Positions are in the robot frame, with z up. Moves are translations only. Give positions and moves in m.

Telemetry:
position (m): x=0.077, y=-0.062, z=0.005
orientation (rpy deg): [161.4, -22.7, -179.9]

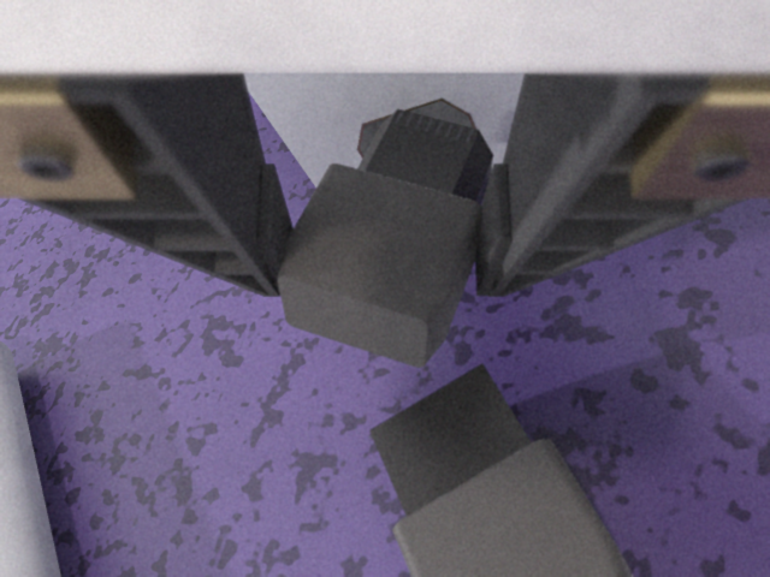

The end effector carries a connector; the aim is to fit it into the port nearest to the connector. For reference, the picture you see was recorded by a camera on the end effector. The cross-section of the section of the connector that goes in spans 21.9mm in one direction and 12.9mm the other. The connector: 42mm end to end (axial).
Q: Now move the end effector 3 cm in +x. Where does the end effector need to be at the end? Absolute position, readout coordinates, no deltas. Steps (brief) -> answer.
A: Now at x=0.077, y=-0.062, z=0.005
Move by x=0.030, y=0.000, z=0.000
x: 0.077 + 0.030 = 0.107
y: -0.062 + 0.000 = -0.062
z: 0.005 + 0.000 = 0.005
Answer: x=0.107, y=-0.062, z=0.005

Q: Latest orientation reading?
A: [161.4, -22.7, -179.9]
